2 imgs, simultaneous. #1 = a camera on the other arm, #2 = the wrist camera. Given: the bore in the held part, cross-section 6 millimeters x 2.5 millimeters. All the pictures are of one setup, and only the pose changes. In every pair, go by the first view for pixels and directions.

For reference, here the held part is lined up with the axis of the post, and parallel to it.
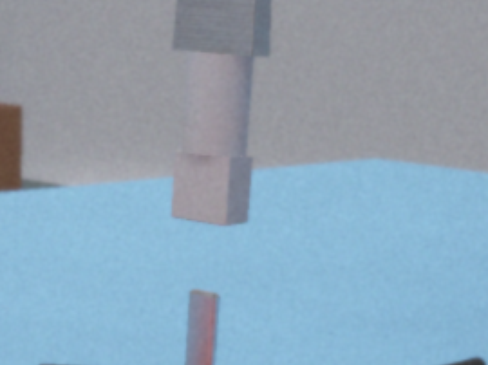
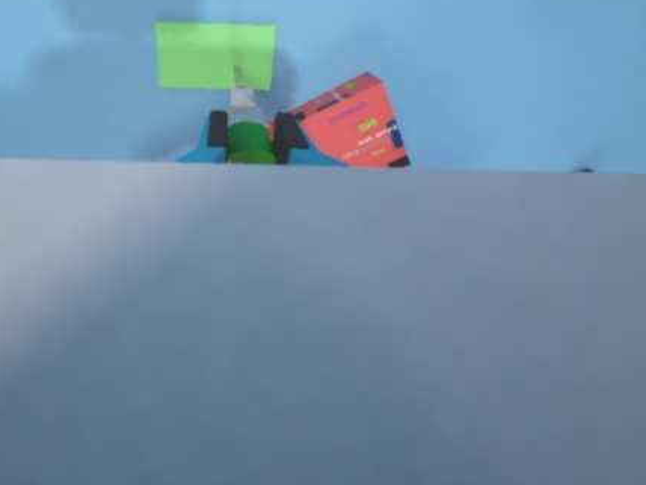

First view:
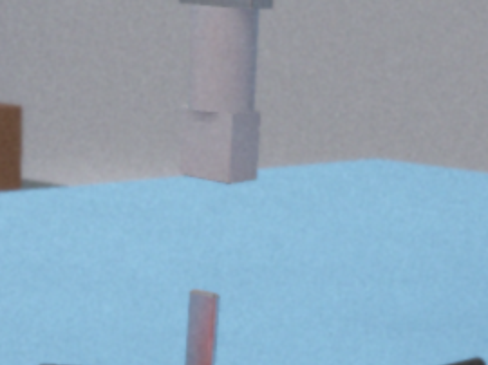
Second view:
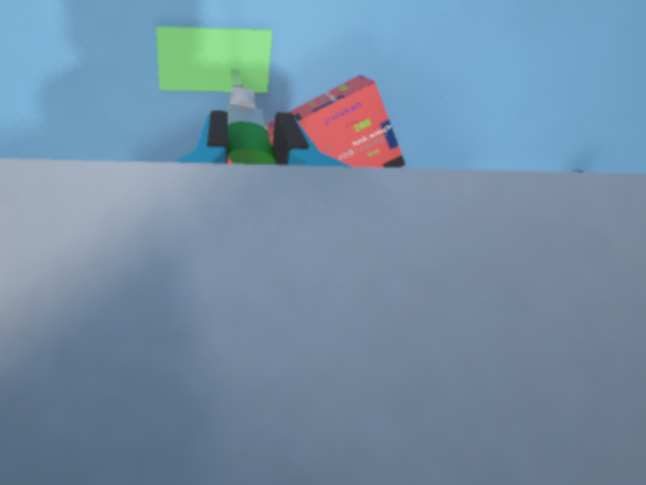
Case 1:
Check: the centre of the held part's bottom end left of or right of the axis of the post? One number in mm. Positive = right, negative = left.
1
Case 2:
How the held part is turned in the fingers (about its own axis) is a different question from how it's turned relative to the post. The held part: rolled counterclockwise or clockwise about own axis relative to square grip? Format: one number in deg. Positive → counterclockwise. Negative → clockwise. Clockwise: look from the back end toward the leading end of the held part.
-8.9
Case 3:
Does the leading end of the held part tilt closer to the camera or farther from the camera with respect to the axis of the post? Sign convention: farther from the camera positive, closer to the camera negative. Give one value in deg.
2.7
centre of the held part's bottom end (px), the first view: x=218, y=177
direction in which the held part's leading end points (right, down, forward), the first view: [-0.04, 0.92, 0.39]

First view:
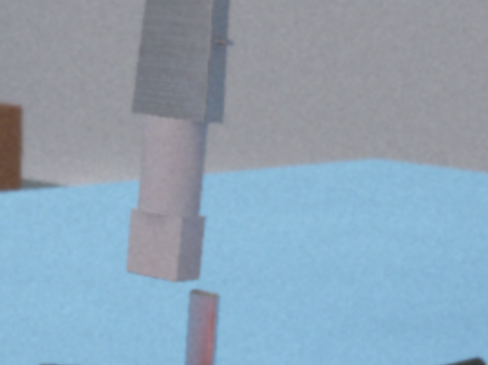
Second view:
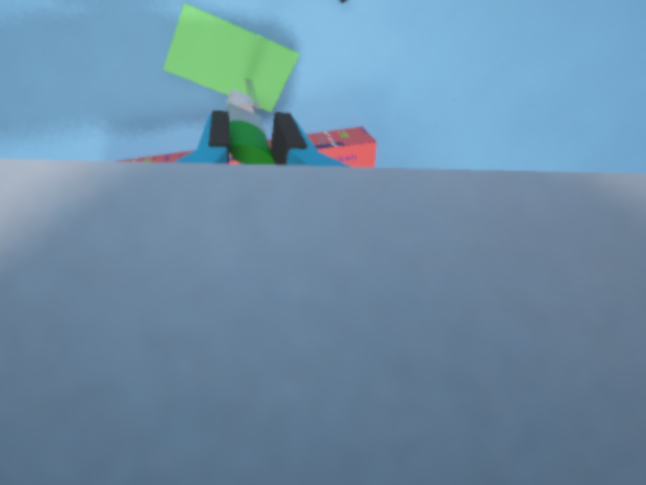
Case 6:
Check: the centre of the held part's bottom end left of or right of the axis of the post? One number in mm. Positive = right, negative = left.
-7
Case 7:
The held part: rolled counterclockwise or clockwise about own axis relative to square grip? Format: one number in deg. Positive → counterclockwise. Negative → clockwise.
-22.2
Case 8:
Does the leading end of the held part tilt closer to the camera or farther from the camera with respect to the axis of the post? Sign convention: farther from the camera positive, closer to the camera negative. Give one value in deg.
-2.0
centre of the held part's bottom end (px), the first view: x=162, y=276
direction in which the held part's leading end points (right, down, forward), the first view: [-0.10, 0.95, 0.31]

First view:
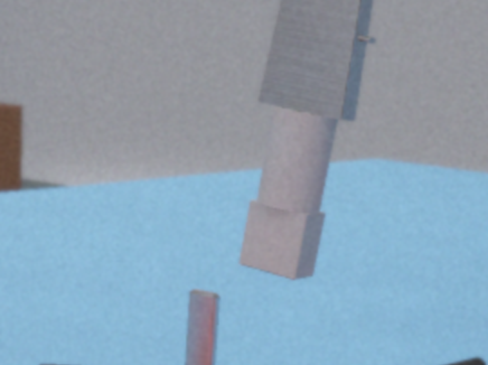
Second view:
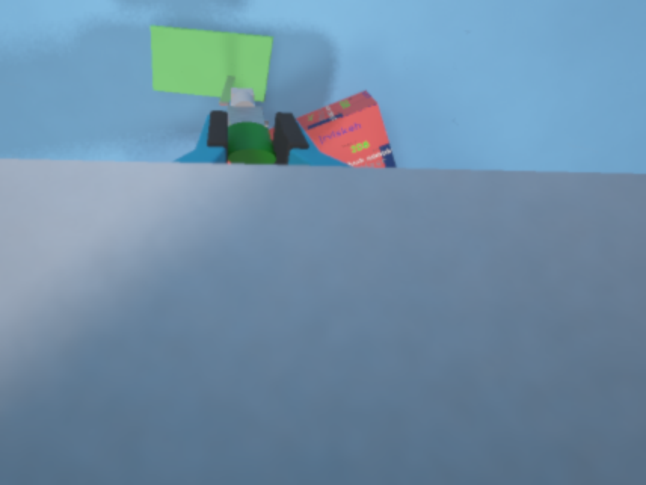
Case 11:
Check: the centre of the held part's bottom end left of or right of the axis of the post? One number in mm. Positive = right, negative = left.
11
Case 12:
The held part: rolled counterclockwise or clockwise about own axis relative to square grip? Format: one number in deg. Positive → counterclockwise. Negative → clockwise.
0.0
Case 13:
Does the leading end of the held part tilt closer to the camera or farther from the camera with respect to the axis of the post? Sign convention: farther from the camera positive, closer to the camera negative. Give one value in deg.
0.5
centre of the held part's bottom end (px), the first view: x=275, y=270
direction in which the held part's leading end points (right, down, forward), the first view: [-0.17, 0.92, 0.35]

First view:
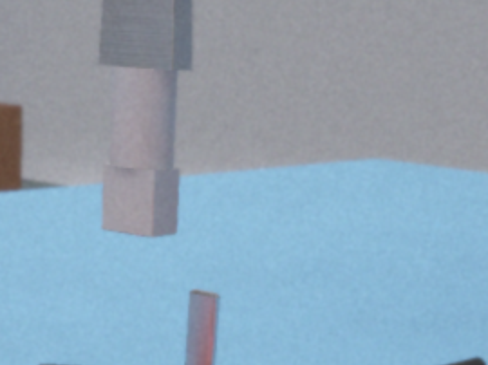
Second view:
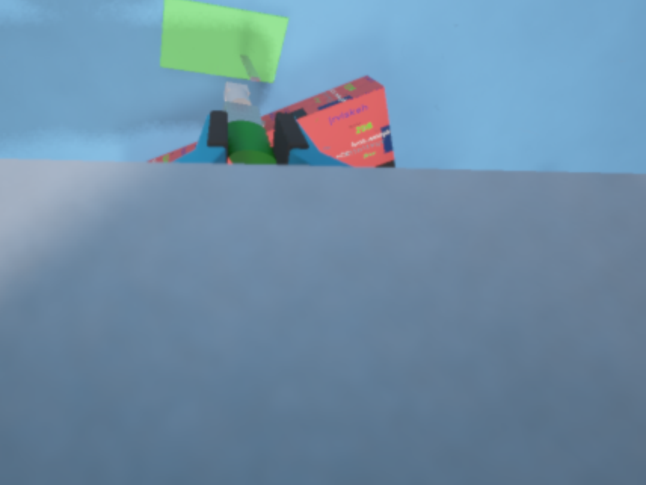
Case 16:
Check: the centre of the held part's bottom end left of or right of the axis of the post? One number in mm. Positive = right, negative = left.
-11
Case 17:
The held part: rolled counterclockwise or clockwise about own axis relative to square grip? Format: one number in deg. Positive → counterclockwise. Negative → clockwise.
-9.4
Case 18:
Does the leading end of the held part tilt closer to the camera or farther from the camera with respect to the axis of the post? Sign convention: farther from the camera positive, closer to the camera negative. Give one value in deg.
-0.6
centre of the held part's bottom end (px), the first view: x=139, y=232
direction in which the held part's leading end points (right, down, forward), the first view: [-0.05, 0.94, 0.33]

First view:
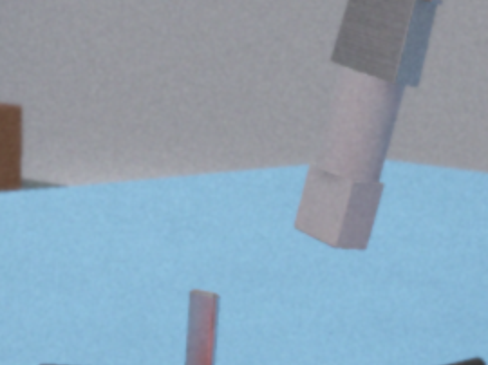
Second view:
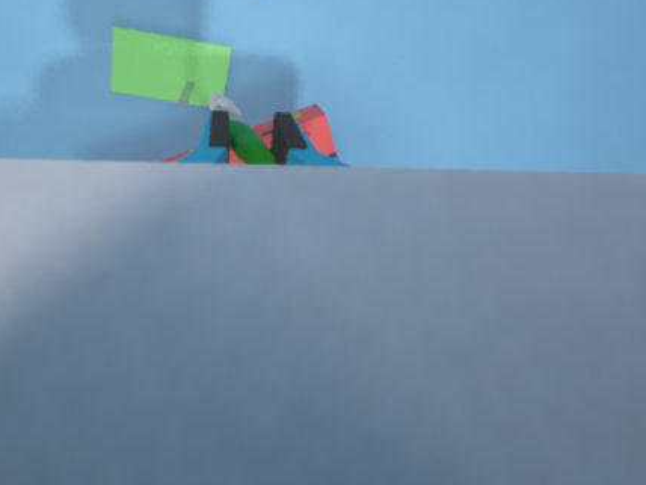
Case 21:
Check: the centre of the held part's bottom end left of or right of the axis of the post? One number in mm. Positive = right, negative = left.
19
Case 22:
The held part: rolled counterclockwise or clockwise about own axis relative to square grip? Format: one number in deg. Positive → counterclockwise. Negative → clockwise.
-27.8
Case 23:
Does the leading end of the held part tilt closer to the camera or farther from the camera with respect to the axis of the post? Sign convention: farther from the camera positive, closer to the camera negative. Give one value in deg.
3.4
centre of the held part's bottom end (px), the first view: x=329, y=239
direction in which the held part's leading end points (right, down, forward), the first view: [-0.22, 0.89, 0.40]
